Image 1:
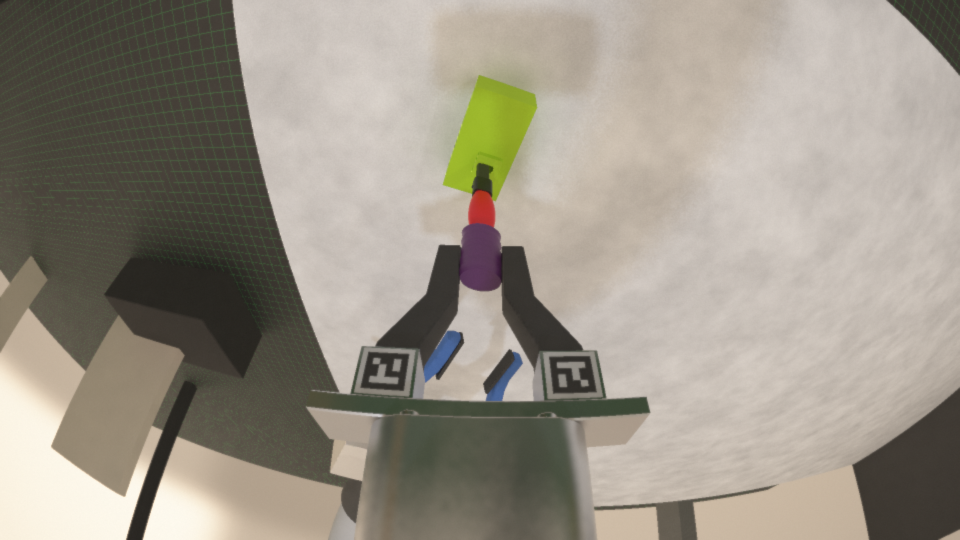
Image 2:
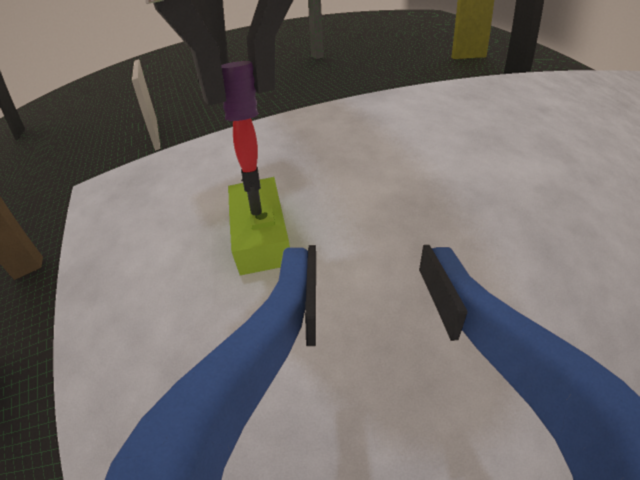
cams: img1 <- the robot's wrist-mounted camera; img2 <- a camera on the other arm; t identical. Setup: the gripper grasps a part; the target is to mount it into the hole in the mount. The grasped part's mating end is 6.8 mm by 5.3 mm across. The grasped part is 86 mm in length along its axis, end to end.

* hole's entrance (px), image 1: [486, 168]
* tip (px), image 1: [482, 166]
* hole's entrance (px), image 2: [261, 215]
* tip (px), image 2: [256, 212]
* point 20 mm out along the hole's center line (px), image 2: [255, 188]
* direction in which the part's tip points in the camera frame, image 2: [0.02, 0.73, 0.68]
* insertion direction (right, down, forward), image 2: [0.05, 0.69, 0.72]
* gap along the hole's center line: 2 mm
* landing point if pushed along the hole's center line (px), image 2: [257, 214]
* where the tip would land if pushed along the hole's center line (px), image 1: [483, 165]

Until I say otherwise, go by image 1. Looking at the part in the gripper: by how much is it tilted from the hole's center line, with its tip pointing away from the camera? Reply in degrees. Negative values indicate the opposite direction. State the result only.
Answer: +2

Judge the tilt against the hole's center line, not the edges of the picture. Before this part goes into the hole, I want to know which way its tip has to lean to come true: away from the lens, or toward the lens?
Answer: Toward the lens

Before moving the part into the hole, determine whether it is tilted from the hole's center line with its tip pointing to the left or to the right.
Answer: left

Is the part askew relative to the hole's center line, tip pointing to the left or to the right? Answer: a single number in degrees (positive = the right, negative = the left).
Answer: -3

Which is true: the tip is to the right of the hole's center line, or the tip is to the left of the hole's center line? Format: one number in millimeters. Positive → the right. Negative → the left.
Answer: -2

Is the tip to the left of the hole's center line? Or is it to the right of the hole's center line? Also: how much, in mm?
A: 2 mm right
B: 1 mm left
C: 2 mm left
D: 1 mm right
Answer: C

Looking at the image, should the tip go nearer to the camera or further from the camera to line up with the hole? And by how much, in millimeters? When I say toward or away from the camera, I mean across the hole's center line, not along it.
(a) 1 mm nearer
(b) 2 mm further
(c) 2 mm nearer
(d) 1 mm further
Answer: b

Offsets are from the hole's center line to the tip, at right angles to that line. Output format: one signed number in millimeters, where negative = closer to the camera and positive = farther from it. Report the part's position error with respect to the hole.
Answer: -2

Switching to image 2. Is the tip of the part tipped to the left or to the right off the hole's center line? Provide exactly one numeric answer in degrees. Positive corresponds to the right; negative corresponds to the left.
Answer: -3

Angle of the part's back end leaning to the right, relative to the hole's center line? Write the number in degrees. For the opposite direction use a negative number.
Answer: +3
